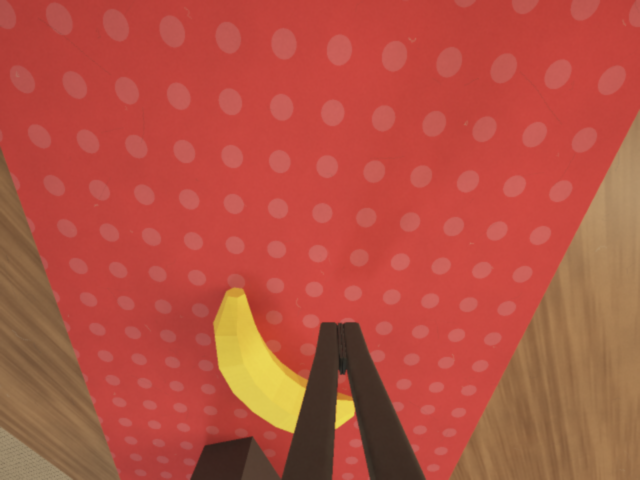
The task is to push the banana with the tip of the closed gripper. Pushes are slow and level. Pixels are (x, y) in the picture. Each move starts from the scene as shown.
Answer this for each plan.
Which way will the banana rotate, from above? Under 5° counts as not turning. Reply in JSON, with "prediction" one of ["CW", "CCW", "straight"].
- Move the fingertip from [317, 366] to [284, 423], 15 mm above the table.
{"prediction": "CW"}
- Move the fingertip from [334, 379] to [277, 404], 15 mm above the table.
{"prediction": "CW"}
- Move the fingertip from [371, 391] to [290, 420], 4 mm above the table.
{"prediction": "CW"}
